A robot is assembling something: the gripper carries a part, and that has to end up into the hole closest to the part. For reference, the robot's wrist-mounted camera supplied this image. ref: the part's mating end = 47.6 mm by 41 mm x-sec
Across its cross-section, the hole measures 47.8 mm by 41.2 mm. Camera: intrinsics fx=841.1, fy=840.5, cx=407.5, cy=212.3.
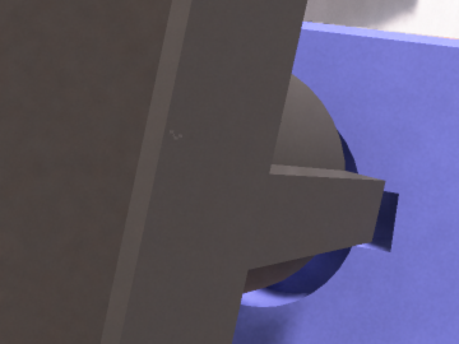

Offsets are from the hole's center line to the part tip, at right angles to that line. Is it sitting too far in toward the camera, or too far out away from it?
Too far in toward the camera
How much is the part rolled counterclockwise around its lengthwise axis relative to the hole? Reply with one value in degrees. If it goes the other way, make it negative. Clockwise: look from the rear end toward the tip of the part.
-4
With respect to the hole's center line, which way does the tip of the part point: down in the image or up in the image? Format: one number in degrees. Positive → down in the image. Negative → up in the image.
2
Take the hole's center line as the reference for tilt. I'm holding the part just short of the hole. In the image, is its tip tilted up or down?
Down
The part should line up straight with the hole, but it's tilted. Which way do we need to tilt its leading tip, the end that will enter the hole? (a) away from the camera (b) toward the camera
b
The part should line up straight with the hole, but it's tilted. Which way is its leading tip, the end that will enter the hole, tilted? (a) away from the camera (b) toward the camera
a
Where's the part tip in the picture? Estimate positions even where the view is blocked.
[232, 174]
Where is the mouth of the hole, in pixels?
[257, 199]
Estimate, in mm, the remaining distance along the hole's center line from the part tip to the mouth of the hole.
12.2 mm
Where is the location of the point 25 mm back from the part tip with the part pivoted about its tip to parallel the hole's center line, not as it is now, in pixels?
[155, 176]
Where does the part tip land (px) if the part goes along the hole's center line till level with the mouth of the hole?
[261, 174]
